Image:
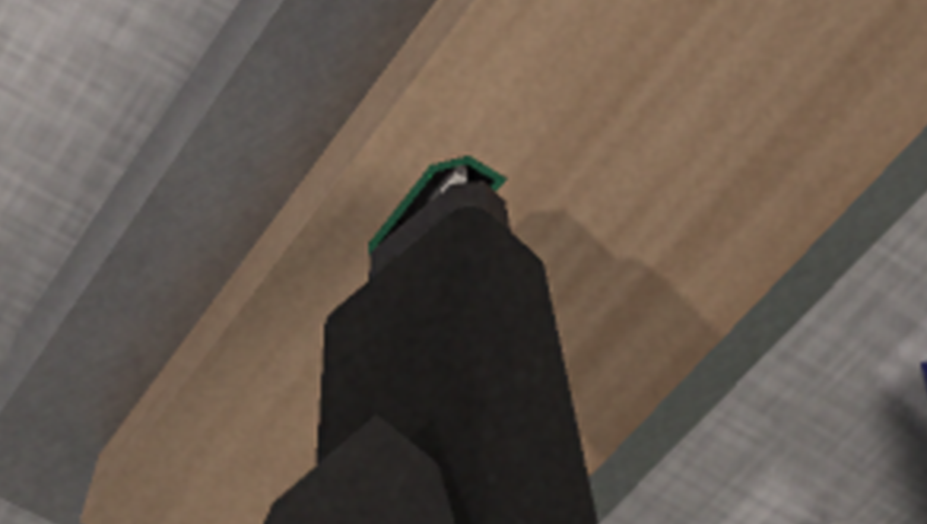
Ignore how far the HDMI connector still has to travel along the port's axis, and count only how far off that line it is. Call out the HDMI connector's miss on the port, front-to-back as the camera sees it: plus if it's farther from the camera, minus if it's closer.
-5.3 mm
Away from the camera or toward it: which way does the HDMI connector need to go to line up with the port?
away
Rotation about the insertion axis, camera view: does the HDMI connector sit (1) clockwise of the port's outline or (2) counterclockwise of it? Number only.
1
